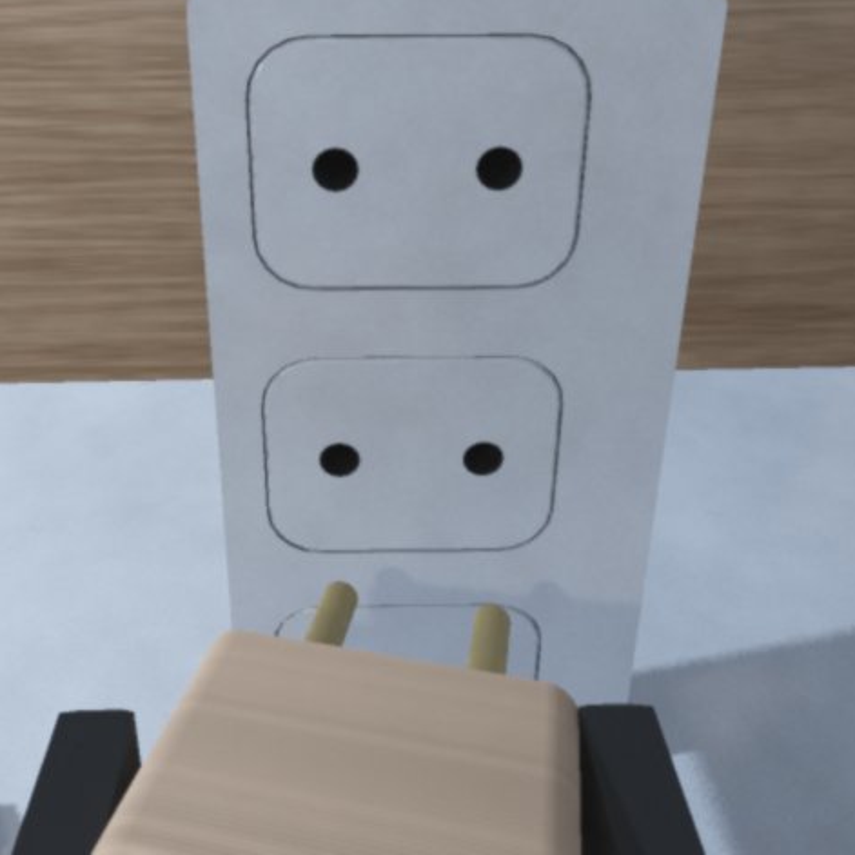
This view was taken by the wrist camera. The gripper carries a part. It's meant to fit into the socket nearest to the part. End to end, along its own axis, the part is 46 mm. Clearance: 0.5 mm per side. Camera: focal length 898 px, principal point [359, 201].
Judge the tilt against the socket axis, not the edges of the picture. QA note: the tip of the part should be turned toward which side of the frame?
Left

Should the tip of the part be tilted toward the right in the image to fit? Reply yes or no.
no

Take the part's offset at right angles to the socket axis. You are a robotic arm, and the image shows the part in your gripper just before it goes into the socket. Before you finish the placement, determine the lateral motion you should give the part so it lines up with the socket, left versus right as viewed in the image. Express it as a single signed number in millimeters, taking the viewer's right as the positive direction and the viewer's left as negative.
+1.1 mm

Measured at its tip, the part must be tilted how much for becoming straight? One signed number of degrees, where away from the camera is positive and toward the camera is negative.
-11°

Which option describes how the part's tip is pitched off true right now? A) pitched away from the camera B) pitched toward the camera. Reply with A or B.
A

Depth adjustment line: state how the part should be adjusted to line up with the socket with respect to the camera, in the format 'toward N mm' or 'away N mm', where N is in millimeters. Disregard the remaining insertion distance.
toward 12.7 mm

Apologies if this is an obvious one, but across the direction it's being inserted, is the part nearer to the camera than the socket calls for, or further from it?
further

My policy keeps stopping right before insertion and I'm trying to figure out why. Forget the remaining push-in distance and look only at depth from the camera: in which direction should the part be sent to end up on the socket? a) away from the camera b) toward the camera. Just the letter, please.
b
